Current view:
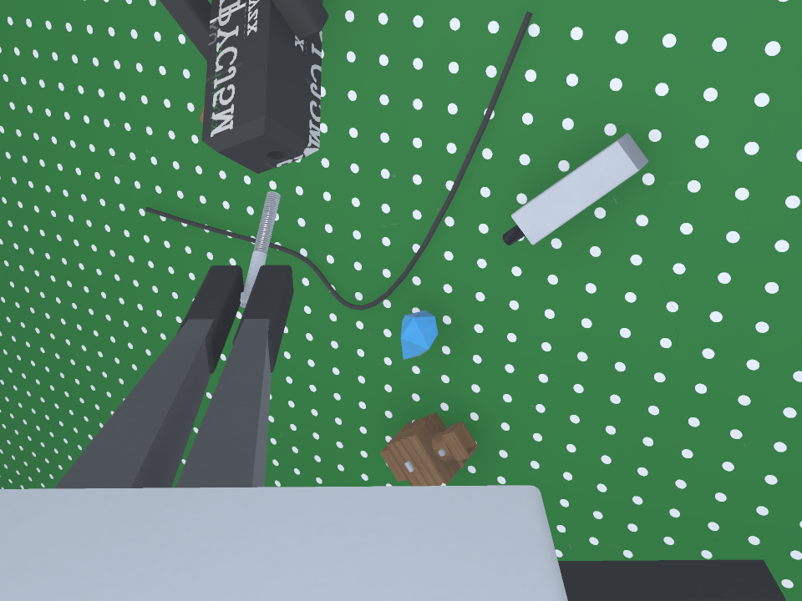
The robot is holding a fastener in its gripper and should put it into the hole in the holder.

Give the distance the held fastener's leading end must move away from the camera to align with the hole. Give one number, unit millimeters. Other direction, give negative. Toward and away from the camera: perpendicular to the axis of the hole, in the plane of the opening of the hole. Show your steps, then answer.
Tip at [273, 194], hole at [277, 156]
Gap along the axis ≈ 10.5 mm
Pushed straight in, it lands at [275, 150]
Its miss has a component of 5.9 px towards the camera
Scale that way ≈ 2.16 px/mm
Offset = 5.9 / 2.16 = 2.7 mm
Final answer: 2.7
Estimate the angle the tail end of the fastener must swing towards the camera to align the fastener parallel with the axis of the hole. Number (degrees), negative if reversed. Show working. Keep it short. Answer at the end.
If it were straight, the fastener would be seen about 65° from end-on
It's seen about 64° from end-on
Its tail end leans 65 - 64 = 1° towards the camera, so its tip points away from the camera
Final answer: -1
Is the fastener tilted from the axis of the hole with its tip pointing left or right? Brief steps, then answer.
Tip at [273, 194]
20 mm back along its center line: [253, 280]
If it were straight, that would be at [270, 283]
The difference has a component of 16.8 px left
At about 4.96 px/mm, that's 16.8 / 4.96 = 3.4 mm
Its tail end leans asin(3.4 / 20) = 10° that way, so its tip points right
Final answer: right
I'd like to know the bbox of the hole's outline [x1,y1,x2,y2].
[268, 151, 287, 160]
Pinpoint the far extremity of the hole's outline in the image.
[277, 160]
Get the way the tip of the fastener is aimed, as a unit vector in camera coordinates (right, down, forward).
[0.16, -0.93, 0.33]
